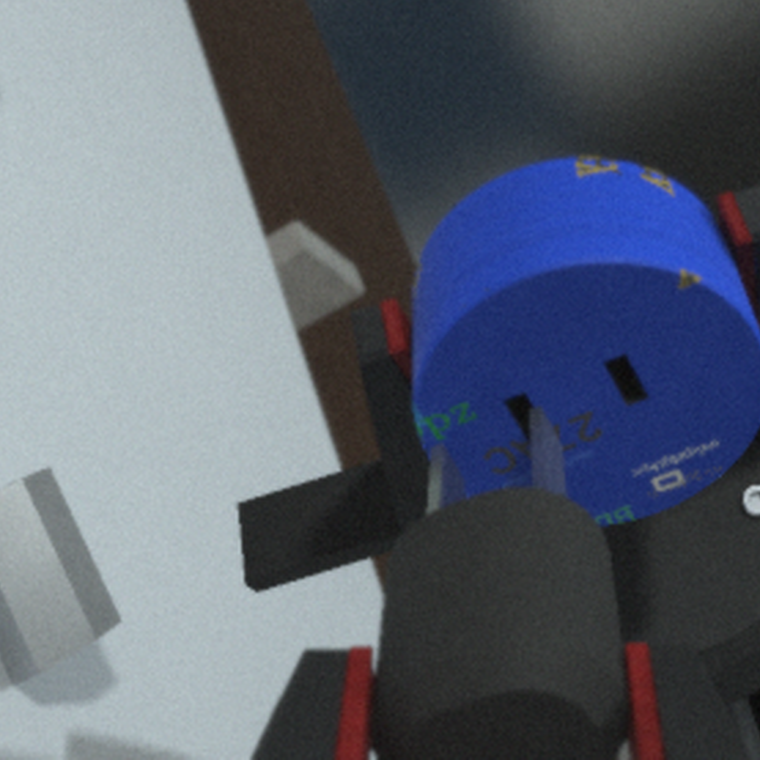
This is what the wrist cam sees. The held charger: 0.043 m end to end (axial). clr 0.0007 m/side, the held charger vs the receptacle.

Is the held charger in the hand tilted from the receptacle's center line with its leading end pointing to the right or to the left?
right

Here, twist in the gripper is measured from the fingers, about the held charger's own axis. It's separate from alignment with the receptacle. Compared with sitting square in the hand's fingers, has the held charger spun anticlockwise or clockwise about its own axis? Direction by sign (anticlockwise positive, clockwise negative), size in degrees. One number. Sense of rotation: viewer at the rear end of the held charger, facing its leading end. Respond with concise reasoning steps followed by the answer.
Across its leading end, its midline runs from (442, 464) to (551, 424)
Square in the fingers, that would run from (437, 445) to (556, 444)
So it's rolled about 24° anticlockwise
So: 24

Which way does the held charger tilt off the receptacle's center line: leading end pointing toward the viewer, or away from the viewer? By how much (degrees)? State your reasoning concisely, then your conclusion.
Leading end at (496, 444)
30 mm back along its center line: (498, 642)
If it were straight, that would be at (515, 670)
The difference has a component of 27.2 px toward the viewer
At about 6.66 px/mm, that's 27.2 / 6.66 = 4.1 mm
Its rear end leans asin(4.1 / 30) = 8° that way, so its leading end points away from the viewer
So: away, 8°

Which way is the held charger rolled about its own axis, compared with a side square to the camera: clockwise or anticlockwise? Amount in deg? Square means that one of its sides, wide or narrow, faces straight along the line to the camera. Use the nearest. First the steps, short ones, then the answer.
Across its leading end, its midline runs from (442, 464) to (551, 424)
Square to the camera, that would run from (437, 445) to (556, 444)
So it's rolled about 24° anticlockwise
So: anticlockwise, 24°

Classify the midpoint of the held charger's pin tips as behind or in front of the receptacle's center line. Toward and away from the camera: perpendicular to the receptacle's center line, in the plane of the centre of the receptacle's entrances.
behind

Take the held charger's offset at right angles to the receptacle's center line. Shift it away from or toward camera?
Toward

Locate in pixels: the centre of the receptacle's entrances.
(576, 399)

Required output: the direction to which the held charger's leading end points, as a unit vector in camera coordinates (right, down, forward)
[0.00, -0.37, 0.93]

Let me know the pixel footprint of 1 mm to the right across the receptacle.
8.5

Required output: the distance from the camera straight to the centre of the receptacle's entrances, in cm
14.7 cm

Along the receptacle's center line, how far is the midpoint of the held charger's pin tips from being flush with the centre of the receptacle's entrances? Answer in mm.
0.6 mm

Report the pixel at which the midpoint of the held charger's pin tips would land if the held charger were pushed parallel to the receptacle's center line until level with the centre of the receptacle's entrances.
(496, 441)
